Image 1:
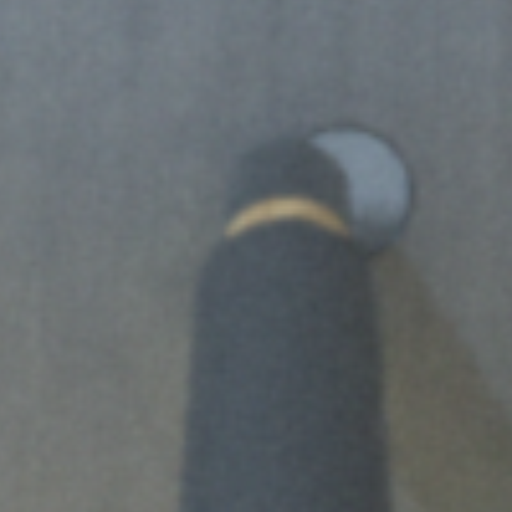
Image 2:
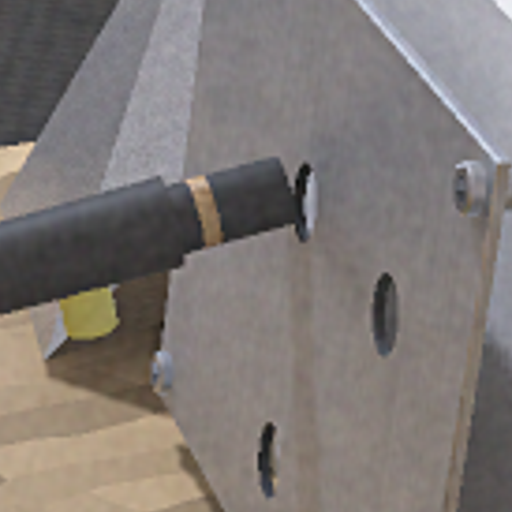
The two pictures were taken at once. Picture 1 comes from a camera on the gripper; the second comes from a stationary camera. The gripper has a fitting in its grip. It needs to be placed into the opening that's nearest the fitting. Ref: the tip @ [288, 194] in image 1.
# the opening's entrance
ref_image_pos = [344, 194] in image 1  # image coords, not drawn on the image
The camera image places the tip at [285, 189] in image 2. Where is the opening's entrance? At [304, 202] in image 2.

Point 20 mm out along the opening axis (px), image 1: [353, 242]
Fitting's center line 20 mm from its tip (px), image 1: [287, 330]
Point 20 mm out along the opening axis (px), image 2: [159, 200]
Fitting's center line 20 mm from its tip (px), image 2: [143, 229]
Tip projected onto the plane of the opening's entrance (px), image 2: [296, 190]
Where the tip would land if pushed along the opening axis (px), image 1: [288, 190]
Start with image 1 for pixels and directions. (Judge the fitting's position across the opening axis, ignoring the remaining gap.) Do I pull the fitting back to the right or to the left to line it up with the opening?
right
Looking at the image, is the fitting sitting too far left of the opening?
Yes
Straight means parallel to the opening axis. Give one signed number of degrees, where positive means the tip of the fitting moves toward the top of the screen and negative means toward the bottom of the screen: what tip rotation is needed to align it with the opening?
-17
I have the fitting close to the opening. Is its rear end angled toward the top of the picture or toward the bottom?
Bottom
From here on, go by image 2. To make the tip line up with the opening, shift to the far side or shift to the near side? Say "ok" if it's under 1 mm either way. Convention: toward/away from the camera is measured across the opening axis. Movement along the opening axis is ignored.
Near side
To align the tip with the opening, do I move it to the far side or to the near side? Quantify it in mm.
4 mm to the near side
